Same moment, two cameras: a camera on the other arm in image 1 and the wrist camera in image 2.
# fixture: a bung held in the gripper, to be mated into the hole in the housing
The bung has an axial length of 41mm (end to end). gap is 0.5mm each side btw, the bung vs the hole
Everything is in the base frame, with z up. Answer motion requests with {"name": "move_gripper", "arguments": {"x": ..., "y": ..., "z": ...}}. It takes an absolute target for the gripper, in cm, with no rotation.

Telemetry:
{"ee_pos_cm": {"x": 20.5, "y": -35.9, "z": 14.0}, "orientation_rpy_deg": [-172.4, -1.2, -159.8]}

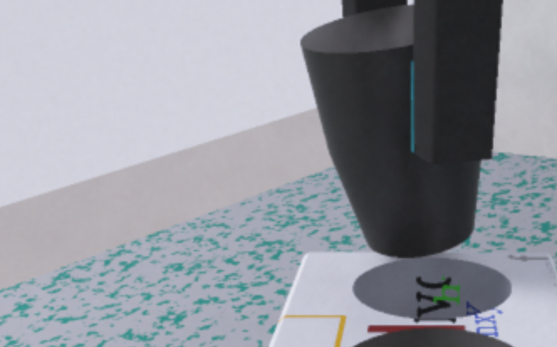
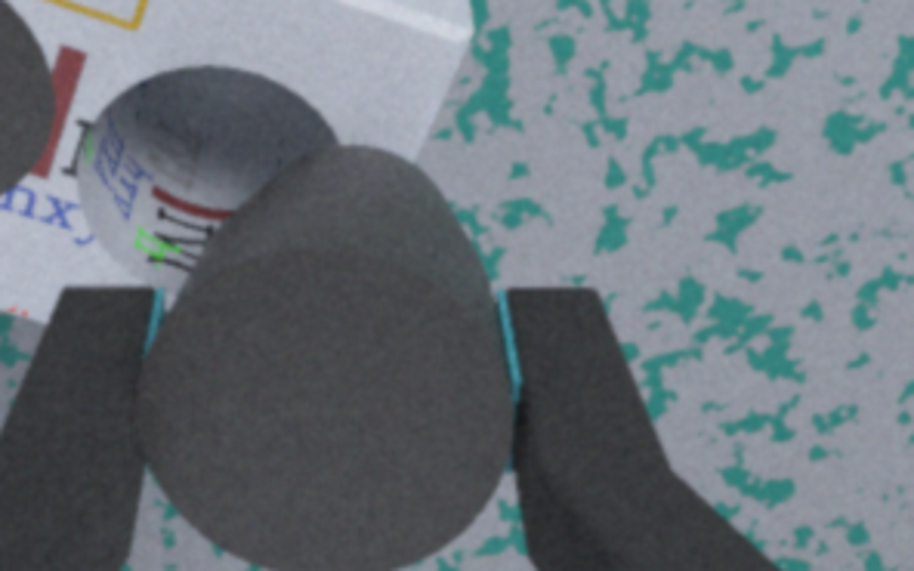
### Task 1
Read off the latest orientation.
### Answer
[-172.4, -1.2, -159.8]
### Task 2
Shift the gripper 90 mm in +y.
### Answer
{"name": "move_gripper", "arguments": {"x": 20.5, "y": -26.9, "z": 14.0}}
